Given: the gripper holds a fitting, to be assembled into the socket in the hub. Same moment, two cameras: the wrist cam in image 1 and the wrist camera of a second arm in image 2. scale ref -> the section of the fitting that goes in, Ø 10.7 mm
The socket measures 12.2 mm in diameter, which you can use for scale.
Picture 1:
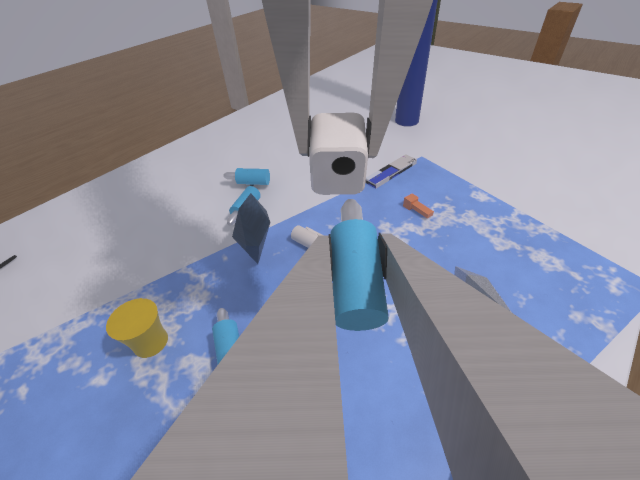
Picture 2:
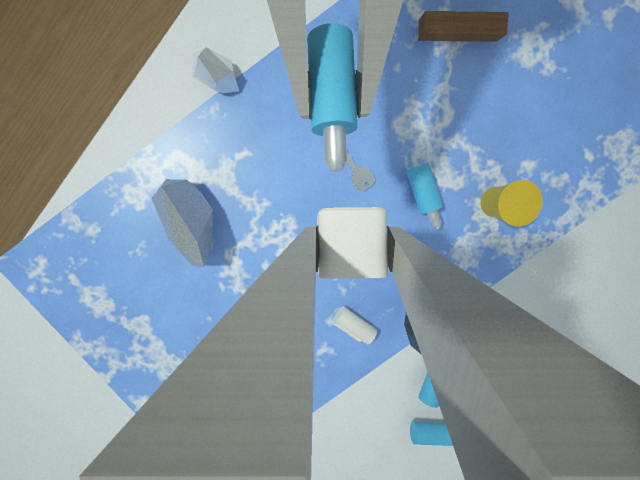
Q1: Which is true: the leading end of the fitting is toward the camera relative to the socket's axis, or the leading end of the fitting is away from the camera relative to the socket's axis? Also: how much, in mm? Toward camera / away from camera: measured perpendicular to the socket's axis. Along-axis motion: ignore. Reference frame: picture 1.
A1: Away, 7.1 mm

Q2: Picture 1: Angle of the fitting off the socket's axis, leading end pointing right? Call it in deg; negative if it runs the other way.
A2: -1.8

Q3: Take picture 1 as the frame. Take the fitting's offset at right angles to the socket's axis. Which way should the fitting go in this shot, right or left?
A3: It should go left.

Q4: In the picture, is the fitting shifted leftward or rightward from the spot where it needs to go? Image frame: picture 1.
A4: It's shifted rightward.
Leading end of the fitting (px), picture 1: [350, 202]
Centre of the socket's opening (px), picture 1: [343, 166]
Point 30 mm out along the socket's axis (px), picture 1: [345, 208]
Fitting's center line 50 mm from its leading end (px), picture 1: [358, 289]
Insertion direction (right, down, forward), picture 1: [0.01, -0.82, 0.58]
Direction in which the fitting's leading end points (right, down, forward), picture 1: [-0.02, -0.82, 0.58]
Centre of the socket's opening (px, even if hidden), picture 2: [345, 210]
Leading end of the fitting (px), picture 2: [336, 170]
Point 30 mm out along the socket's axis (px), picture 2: [344, 145]
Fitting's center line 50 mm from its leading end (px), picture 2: [331, 67]
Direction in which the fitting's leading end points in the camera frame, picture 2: [0.05, 1.00, -0.01]
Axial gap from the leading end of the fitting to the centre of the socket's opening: 19.8 mm
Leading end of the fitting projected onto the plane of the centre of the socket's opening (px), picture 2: [337, 211]
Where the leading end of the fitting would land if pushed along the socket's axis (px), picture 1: [349, 175]

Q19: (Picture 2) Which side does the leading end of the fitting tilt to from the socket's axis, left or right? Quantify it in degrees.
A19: Right, 1.8°
